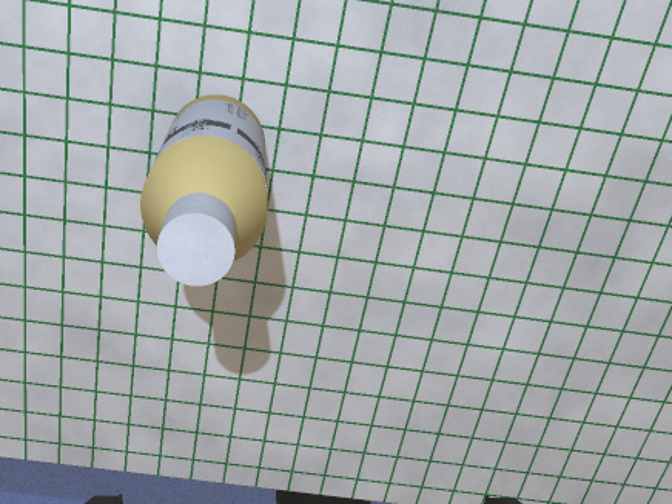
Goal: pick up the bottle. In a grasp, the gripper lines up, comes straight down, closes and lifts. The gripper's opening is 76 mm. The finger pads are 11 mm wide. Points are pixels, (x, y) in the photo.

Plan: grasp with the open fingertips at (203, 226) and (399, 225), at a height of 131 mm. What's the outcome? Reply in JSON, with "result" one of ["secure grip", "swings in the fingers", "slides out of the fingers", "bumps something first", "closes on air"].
{"result": "bumps something first"}
